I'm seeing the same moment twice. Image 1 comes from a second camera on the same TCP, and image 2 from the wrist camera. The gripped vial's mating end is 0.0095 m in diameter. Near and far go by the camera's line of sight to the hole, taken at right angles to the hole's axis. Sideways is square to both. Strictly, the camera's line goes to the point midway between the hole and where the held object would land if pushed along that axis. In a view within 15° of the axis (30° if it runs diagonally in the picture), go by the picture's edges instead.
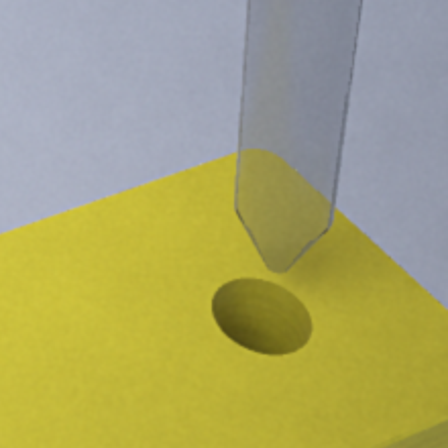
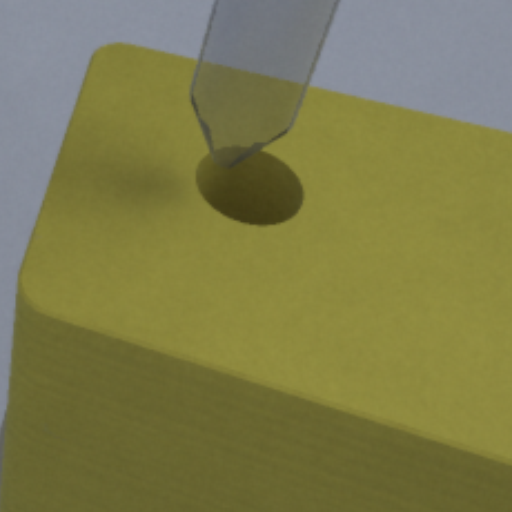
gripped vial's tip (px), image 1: (277, 265)
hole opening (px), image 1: (261, 315)
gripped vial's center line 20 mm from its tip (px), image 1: (291, 124)
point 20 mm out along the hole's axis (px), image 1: (292, 184)
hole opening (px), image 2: (248, 184)
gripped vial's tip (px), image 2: (224, 158)
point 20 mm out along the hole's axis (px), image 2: (284, 37)
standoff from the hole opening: 5 mm
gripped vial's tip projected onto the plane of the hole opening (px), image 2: (217, 190)
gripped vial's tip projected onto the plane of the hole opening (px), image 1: (270, 294)
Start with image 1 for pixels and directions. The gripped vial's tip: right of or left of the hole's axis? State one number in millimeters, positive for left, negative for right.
0
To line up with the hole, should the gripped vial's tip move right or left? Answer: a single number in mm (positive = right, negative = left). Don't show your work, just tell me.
0
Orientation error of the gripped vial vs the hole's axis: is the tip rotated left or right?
right
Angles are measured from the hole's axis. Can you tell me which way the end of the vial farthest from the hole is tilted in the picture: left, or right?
Left
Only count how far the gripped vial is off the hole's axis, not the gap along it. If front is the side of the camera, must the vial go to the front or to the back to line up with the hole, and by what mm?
To the front, 3 mm.
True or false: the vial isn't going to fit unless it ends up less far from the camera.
True
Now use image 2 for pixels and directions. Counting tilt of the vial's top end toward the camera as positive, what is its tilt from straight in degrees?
4°
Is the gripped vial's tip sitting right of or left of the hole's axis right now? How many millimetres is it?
3 mm left
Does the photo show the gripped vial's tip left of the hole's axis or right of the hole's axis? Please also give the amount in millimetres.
3 mm left
